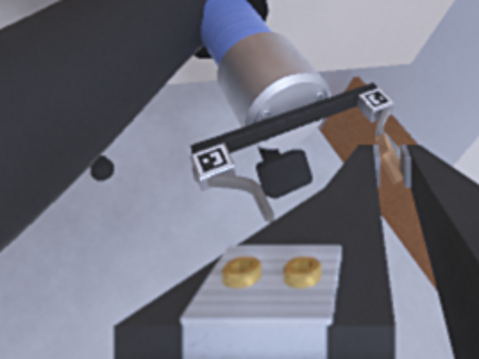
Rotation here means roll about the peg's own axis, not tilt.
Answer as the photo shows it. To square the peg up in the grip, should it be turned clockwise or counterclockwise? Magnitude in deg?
Clockwise, 30°

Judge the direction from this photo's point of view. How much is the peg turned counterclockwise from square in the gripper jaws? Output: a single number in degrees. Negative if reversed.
+30
